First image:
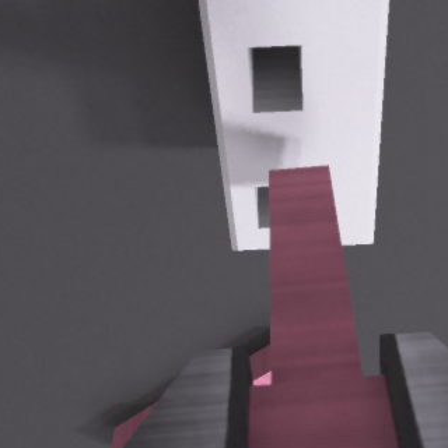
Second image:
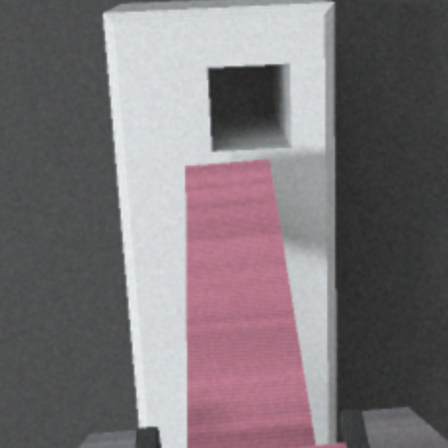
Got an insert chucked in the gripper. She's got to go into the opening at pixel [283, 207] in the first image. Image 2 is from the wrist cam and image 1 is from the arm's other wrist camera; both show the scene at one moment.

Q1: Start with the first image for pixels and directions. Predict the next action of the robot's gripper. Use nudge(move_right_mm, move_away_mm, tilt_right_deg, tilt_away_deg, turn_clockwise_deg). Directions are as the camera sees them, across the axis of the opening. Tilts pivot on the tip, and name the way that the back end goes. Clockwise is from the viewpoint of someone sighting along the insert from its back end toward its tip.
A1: nudge(-3.4, 10.2, 0, 14, 2)
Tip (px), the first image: (301, 194)
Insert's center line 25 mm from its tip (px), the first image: (307, 269)
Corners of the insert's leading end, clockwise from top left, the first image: (268, 170), (328, 164), (332, 218), (274, 223)
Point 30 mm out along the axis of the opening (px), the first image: (288, 324)
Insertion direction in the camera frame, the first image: [-0.05, -0.77, 0.63]
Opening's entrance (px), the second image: (250, 108)
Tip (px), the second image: (230, 200)
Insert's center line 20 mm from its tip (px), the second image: (237, 279)
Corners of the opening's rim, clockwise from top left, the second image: (207, 67), (289, 63), (291, 147), (211, 151)
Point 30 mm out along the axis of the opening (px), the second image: (263, 144)
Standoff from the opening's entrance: 9 mm
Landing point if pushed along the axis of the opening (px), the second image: (228, 187)
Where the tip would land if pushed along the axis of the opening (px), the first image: (299, 164)
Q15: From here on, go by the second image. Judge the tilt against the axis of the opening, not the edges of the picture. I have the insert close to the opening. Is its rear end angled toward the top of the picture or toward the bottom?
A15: Bottom
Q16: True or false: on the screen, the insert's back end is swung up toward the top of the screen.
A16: False
